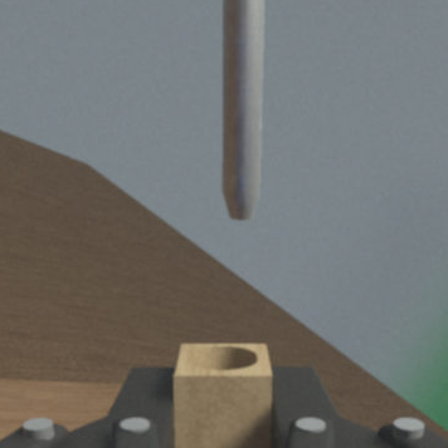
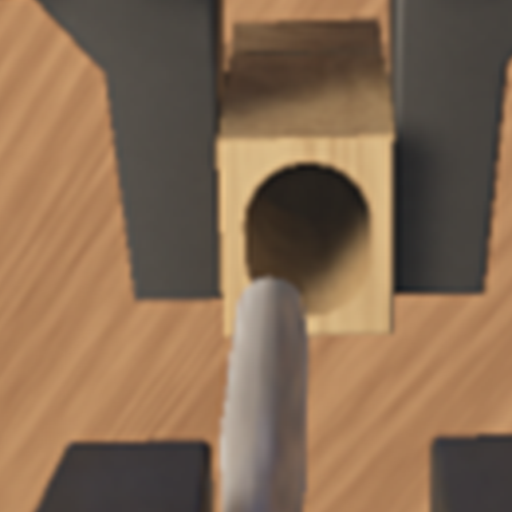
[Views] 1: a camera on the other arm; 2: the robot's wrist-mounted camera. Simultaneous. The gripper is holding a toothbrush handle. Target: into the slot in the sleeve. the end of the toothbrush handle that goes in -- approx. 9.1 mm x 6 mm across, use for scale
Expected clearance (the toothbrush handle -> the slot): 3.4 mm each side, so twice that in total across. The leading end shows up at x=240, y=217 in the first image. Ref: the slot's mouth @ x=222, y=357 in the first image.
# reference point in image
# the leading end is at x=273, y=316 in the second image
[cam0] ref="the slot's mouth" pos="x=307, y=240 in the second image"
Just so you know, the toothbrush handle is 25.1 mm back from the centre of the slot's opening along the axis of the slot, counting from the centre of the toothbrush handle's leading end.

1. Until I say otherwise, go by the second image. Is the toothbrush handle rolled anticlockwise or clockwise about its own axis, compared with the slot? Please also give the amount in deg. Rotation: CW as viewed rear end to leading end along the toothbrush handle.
5.6° anticlockwise
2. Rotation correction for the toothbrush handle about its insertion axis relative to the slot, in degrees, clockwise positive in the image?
+5.6
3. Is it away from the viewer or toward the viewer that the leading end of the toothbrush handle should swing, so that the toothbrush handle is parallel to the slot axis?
Toward
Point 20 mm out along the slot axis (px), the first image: x=222, y=247
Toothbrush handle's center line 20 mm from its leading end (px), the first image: x=242, y=89
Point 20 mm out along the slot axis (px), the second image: x=307, y=305
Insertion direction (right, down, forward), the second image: [0.04, -0.46, 0.89]
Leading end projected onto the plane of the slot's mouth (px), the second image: x=276, y=233
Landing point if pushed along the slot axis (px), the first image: x=239, y=358
